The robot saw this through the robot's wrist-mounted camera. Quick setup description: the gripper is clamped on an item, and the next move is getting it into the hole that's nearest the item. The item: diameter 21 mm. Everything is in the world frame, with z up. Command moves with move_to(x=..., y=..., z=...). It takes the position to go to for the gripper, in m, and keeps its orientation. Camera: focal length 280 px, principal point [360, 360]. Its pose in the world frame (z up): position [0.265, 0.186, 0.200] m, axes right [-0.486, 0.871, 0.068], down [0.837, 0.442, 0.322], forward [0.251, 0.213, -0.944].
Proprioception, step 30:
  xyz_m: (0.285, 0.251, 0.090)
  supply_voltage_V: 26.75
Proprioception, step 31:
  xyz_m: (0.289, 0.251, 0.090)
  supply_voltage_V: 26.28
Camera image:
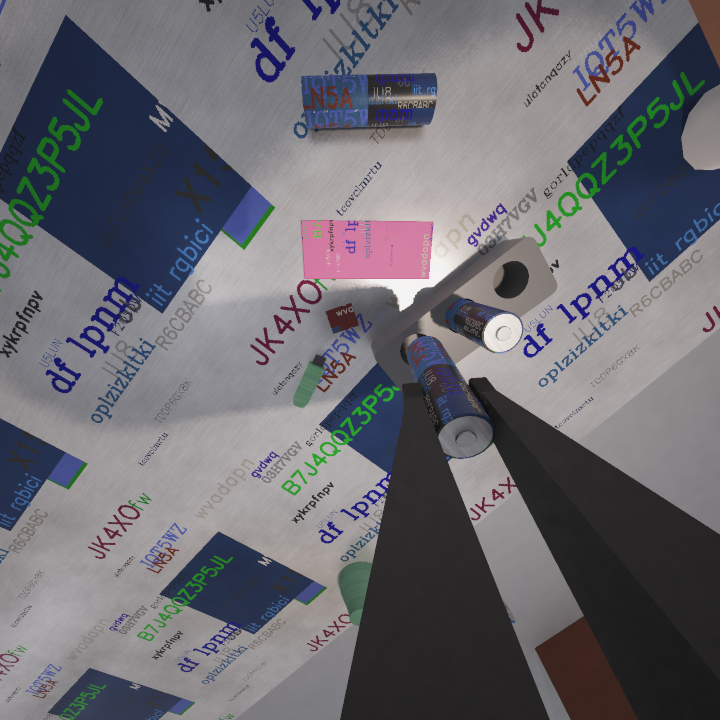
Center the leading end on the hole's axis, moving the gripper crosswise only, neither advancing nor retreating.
move_to(x=0.293, y=0.256, z=0.090)
